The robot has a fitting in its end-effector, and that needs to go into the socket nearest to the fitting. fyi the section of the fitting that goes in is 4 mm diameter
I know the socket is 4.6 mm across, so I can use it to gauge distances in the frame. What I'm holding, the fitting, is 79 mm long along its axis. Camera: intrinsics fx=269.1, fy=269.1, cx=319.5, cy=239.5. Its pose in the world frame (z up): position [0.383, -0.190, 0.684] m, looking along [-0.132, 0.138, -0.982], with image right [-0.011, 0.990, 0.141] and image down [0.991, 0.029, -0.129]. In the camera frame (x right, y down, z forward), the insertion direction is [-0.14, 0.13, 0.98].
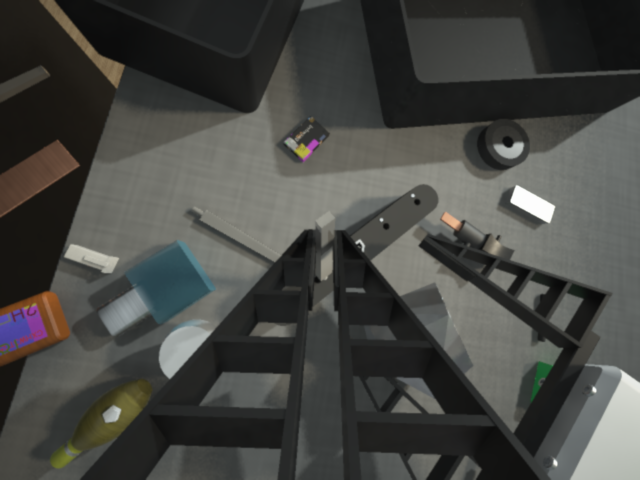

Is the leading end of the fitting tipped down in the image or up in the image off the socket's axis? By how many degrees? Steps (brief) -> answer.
Leading end at (323, 277)
50 mm back along its center line: (324, 249)
If it were straight, that would be at (343, 277)
The difference has a component of 28.7 px up in the image
At about 2.44 px/mm, that's 28.7 / 2.44 = 11.8 mm
Its rear end leans asin(11.8 / 50) = 14° that way, so its leading end points down in the image
Final answer: Down, 14°

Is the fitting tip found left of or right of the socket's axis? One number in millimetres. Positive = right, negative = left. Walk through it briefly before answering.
Leading end at (323, 277), socket at (317, 279)
Gap along the axis ≈ 3.2 mm
Pushed straight in, it lands at (323, 276)
Its miss has a component of 5.2 px right
Scale that way ≈ 1.65 px/mm
Offset = 5.2 / 1.65 = 3.2 mm
Final answer: +3.2

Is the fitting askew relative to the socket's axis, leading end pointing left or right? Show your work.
Leading end at (323, 277)
50 mm back along its center line: (324, 249)
If it were straight, that would be at (343, 277)
The difference has a component of 17.3 px left
At about 2.39 px/mm, that's 17.3 / 2.39 = 7.2 mm
Its rear end leans asin(7.2 / 50) = 8° that way, so its leading end points right
Final answer: Right

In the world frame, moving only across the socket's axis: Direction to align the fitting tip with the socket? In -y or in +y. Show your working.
Move right ≈ -3.2 mm, along [-0.01, 1.00, 0.00]
Move down in the image ≈ 1.6 mm, along [1.00, 0.01, 0.00]
y: -3.2 × 1.0 + 1.6 × 0.01 = -3.2 mm
Final answer: -y

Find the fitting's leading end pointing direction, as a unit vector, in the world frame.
[0.23, 0.15, -0.96]

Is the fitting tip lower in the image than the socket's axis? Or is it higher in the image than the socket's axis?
Higher

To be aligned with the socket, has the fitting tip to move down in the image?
Yes

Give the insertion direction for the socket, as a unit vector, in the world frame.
[0.00, 0.00, -1.00]

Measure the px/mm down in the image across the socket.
1.7

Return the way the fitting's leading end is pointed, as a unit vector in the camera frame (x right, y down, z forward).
[0.01, 0.36, 0.93]
